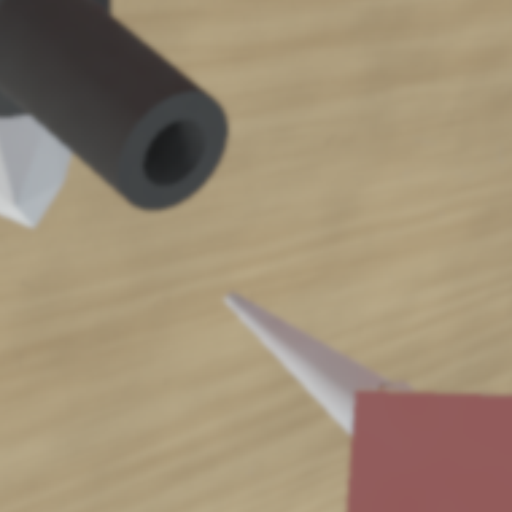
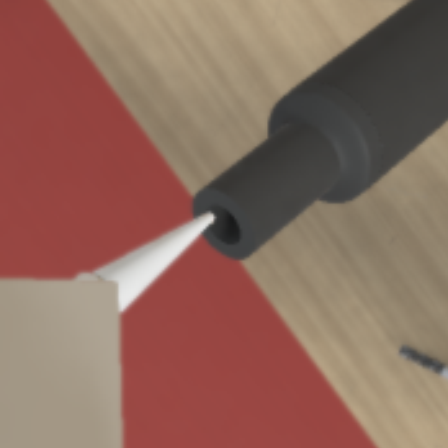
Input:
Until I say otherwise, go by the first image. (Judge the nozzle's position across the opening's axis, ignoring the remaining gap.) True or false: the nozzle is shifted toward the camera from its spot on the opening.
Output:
False
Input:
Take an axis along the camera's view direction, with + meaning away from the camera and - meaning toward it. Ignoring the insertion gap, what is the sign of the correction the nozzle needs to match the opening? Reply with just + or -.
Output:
-
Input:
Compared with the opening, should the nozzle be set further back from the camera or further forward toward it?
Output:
Further forward
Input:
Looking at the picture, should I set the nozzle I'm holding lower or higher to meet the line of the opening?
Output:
higher
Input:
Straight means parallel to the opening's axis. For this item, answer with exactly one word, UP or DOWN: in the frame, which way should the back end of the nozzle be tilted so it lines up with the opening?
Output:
DOWN
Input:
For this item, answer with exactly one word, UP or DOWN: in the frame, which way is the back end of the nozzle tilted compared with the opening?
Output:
UP
